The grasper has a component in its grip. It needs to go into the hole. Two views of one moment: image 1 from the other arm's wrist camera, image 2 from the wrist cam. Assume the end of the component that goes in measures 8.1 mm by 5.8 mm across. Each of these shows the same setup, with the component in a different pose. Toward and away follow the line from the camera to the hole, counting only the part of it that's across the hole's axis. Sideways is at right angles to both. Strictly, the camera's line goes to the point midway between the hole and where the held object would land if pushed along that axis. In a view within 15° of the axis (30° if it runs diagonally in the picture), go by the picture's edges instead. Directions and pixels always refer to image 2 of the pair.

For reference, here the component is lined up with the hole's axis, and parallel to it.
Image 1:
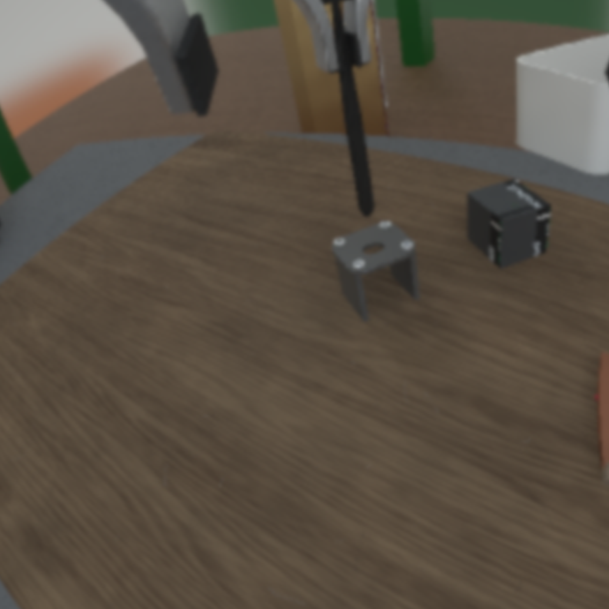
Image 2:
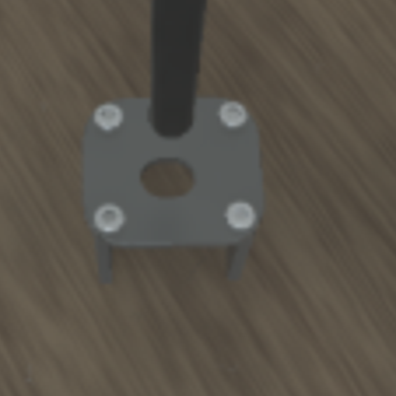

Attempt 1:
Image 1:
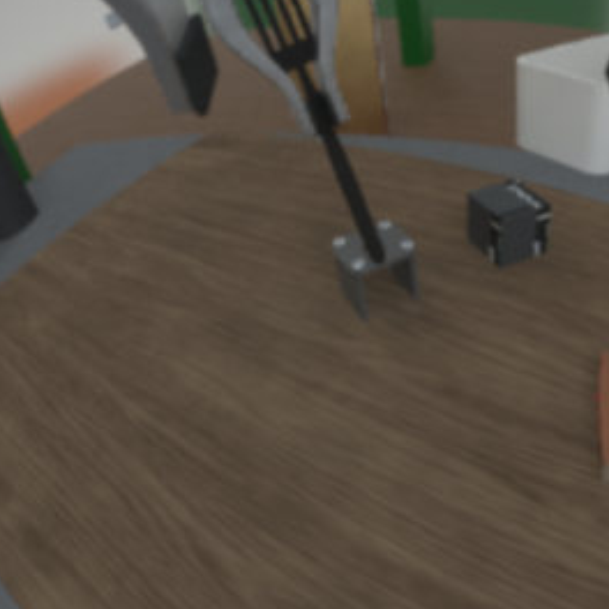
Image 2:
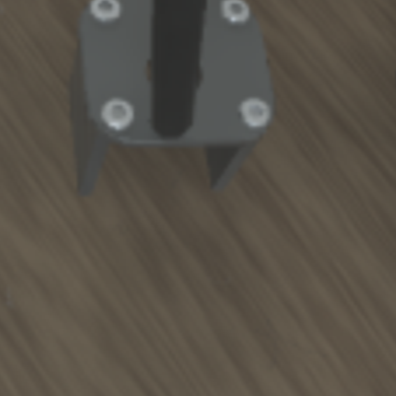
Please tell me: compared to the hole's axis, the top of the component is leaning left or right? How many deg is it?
Left, 11°

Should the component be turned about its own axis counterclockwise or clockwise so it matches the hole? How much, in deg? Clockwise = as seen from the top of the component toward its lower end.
Counterclockwise, 1°

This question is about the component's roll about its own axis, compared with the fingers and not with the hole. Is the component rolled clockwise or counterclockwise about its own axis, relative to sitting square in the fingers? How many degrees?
Counterclockwise, 5°

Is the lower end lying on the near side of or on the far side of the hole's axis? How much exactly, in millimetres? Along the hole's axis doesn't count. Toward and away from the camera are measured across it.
Near side, 12.6 mm

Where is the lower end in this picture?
[171, 130]

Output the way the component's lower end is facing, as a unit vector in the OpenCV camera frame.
[0.00, 0.28, 0.96]
